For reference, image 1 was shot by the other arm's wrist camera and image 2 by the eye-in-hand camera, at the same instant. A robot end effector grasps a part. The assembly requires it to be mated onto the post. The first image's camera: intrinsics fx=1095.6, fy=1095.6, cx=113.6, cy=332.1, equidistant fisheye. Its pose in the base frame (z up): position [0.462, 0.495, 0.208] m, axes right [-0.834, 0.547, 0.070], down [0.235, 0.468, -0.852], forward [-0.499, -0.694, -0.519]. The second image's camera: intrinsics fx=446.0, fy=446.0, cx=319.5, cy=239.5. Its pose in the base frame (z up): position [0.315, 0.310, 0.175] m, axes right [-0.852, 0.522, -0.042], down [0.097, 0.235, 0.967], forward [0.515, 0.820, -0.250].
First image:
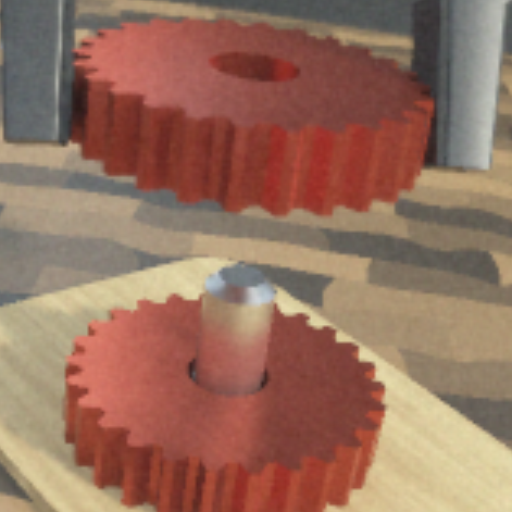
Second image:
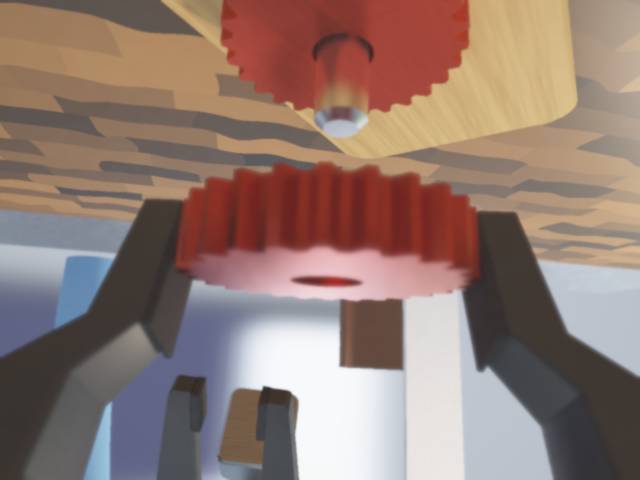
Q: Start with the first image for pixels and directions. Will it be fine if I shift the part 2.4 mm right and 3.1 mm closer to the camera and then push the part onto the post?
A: Yes. It's already straight, so go ahead.
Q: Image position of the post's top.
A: (242, 275)
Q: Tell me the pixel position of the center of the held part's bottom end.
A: (245, 141)
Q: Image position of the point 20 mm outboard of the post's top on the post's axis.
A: (258, 158)
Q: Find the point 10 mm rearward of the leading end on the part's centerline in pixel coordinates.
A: (253, 78)
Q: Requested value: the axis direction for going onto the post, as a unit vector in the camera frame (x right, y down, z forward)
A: [-0.07, 0.85, 0.52]
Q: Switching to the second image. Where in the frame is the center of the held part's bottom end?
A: (328, 220)
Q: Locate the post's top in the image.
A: (340, 129)
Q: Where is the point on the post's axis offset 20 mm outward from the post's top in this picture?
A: (337, 219)
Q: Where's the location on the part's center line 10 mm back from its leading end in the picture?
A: (326, 271)
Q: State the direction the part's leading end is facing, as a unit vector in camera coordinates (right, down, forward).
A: [0.04, -0.97, 0.25]
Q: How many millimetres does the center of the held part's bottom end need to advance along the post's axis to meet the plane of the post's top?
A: 21.3 mm
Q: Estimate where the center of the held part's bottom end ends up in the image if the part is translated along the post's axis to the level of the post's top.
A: (332, 120)
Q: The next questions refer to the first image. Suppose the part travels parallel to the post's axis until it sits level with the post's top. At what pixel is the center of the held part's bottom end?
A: (228, 264)
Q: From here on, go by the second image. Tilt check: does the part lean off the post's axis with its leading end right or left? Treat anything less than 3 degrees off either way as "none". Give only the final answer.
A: none
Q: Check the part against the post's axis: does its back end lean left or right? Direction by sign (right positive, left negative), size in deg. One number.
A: 0
